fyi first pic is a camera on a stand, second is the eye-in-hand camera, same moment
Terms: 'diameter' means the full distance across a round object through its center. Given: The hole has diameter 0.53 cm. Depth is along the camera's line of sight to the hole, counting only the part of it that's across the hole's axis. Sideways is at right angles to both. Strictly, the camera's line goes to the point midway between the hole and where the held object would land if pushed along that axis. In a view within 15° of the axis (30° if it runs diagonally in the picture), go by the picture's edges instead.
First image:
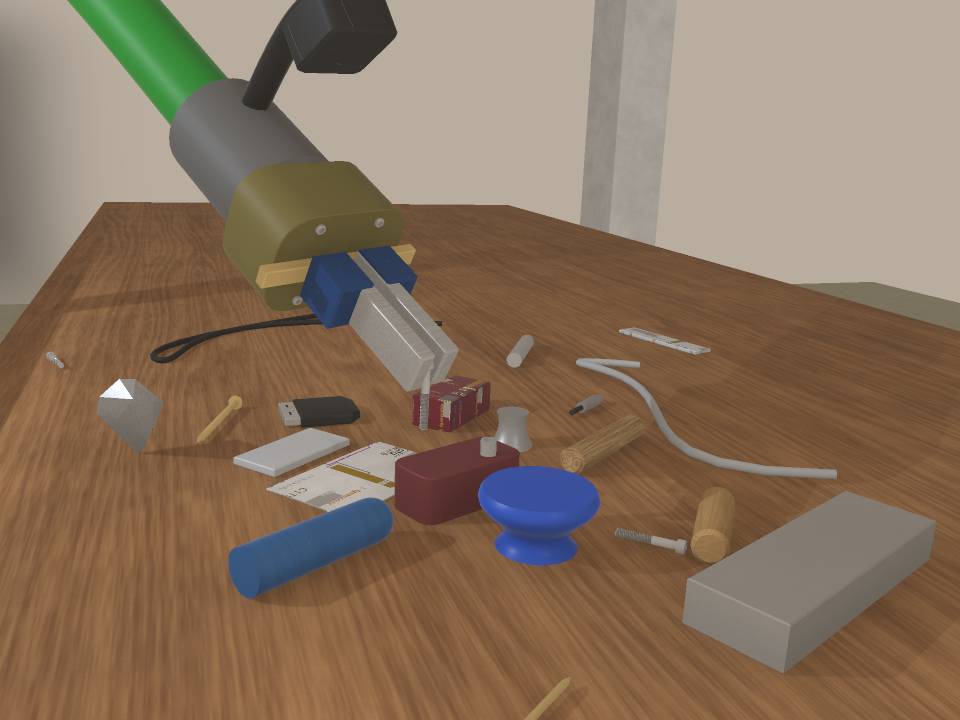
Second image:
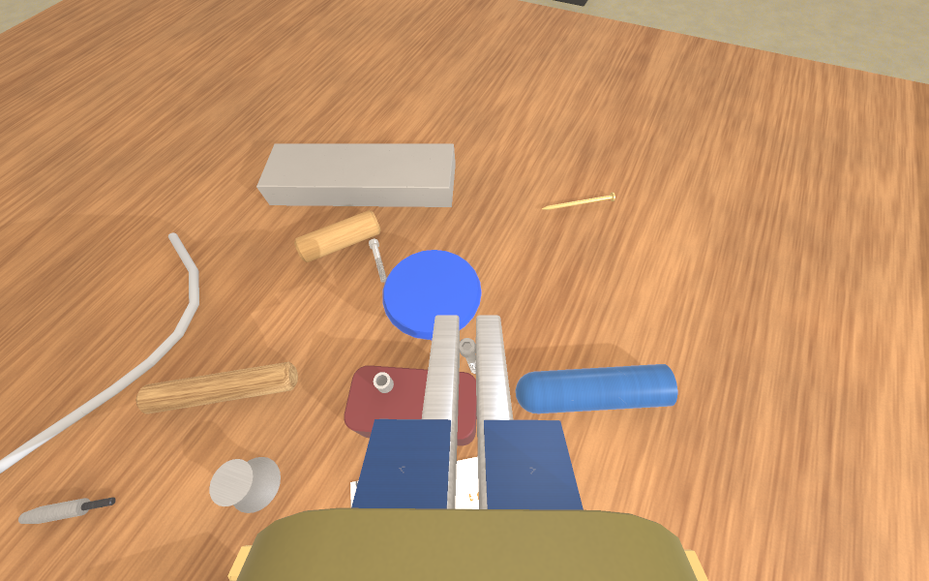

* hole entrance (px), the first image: (488, 439)
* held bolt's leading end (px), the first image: (423, 428)
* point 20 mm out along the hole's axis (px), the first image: (490, 400)
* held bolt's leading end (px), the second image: (475, 369)
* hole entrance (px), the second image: (381, 380)
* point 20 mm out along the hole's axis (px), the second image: (370, 367)
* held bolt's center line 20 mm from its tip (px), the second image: (470, 355)
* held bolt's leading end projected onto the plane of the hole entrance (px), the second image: (475, 379)
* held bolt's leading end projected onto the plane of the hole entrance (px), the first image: (422, 461)

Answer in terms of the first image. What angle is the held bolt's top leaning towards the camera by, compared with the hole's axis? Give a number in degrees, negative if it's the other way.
-5

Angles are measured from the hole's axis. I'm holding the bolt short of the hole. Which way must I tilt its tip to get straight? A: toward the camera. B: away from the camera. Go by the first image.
B

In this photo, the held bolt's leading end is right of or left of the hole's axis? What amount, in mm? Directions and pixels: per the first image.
30.8 mm left

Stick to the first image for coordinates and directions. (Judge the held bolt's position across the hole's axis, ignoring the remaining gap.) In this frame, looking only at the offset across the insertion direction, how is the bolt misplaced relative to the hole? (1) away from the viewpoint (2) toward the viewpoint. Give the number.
2

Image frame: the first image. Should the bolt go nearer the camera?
No
